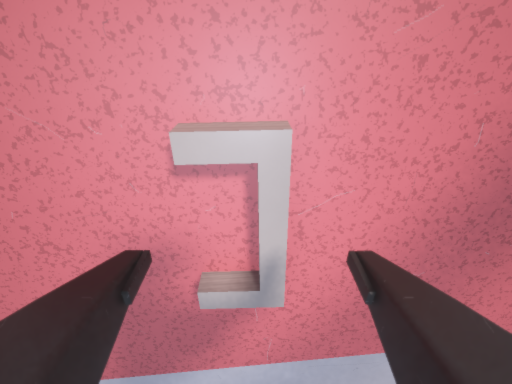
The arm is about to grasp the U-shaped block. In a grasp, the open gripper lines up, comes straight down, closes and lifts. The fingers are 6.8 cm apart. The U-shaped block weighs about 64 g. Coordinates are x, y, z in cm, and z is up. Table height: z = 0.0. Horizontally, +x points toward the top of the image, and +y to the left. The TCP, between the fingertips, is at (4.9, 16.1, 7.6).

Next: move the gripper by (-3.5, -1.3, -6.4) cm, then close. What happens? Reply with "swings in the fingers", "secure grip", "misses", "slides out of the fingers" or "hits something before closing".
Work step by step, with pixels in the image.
Open fingertips: (218, 228) and (326, 228)
Their height above the table: 1.2 cm
Way in: clear.
The fingers overlap it by 0.7 cm from their tips.
Width at the pads: 1.6 cm
Once gripped, the pads press on it head-on.
Weight: about 64 g
Center of mass: (253, 226), 1.2 cm horizontally from the middle of where it's gripped
The pads can hold that.
Answer: secure grip

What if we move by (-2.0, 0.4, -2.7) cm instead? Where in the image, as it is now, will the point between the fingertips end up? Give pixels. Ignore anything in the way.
(241, 249)

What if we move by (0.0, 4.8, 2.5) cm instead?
(67, 321)

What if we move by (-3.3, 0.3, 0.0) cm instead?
(243, 316)

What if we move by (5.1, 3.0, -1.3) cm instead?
(147, 95)
